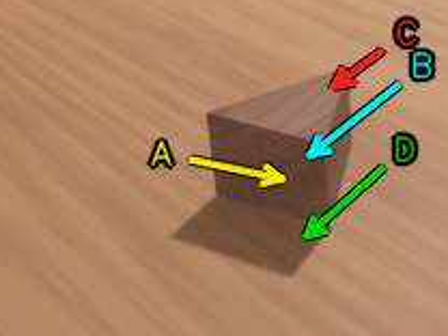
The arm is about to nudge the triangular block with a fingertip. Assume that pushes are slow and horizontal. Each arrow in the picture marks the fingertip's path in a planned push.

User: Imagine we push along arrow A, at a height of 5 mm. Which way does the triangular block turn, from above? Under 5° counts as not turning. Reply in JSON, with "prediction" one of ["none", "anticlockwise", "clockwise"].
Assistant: {"prediction": "anticlockwise"}
